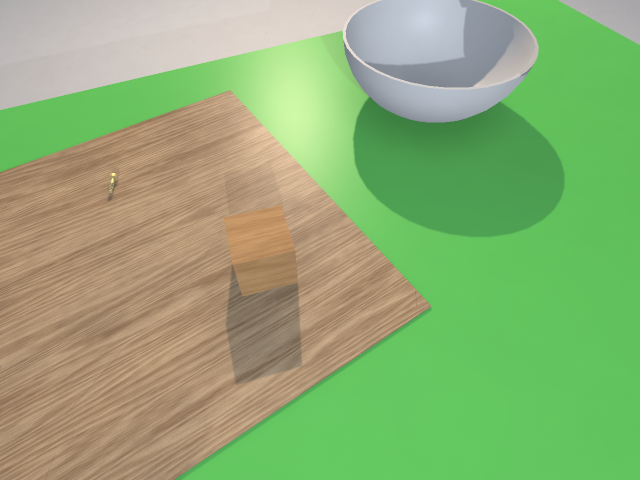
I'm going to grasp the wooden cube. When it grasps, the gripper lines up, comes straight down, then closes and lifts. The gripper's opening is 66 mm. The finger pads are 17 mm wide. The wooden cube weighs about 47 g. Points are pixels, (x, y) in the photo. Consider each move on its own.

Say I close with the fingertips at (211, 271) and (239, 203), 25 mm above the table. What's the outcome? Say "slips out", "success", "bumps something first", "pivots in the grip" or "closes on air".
slips out

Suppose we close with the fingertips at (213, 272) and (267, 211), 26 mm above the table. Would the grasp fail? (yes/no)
yes

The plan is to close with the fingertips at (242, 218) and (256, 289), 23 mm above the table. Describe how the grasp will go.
It's held firmly, and lifts cleanly.

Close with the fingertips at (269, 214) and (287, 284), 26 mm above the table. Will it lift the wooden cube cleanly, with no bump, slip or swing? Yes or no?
Yes

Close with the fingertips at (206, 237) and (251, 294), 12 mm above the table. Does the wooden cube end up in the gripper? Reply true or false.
false

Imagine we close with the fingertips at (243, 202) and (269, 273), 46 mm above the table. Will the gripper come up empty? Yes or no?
Yes

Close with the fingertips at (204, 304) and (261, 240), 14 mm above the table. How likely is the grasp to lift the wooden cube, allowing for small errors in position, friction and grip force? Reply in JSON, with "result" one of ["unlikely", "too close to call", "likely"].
{"result": "unlikely"}

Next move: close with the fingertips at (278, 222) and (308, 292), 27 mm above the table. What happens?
A finger hits the wooden cube on the way in.

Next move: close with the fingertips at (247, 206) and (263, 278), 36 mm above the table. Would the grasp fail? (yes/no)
no

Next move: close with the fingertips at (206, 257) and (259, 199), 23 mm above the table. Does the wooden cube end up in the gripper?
No
